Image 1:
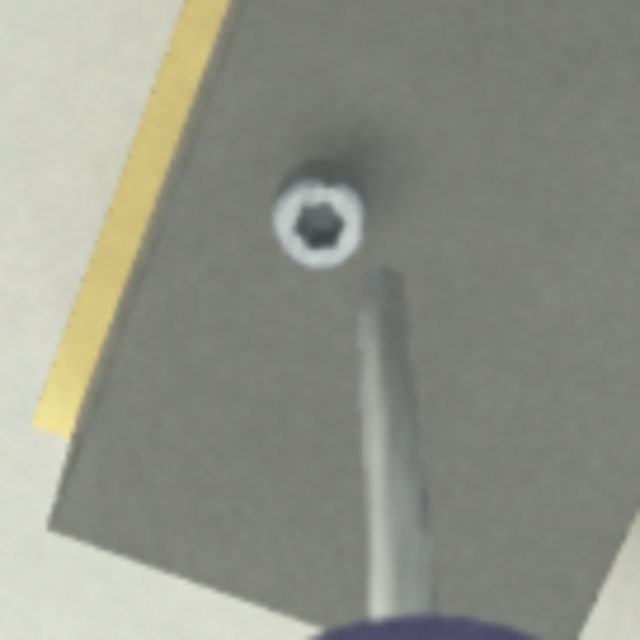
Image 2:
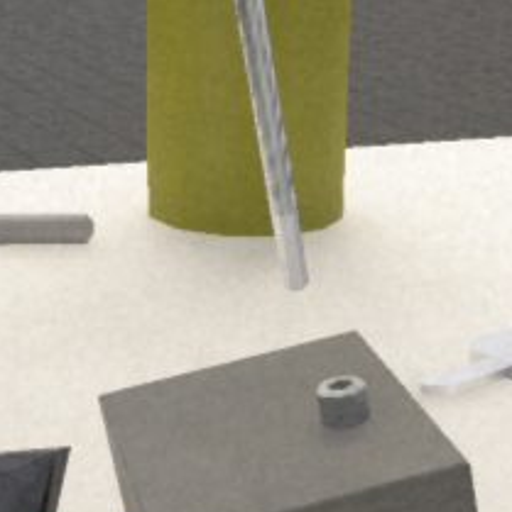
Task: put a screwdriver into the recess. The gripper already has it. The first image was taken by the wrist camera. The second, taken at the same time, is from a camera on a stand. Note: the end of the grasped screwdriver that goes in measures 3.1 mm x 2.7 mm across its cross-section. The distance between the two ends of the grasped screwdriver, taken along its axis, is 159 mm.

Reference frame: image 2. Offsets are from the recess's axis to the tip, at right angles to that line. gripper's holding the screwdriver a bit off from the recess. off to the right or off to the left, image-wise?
to the left

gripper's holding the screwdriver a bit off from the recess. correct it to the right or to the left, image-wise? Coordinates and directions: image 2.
to the right

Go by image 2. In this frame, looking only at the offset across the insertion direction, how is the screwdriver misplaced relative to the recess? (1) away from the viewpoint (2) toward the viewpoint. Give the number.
2

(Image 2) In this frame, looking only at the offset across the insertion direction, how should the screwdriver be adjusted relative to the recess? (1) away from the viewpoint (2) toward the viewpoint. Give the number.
1

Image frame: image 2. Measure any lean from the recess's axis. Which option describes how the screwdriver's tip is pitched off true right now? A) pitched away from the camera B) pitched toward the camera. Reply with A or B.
A

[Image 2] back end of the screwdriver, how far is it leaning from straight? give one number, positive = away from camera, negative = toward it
-5°

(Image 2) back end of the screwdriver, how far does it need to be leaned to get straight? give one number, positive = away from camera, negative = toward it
+5°

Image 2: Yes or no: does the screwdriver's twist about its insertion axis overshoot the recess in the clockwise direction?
No

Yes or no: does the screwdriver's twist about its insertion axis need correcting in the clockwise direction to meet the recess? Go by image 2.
Yes

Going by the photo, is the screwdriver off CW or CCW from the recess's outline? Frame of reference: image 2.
It's off 23° CCW.
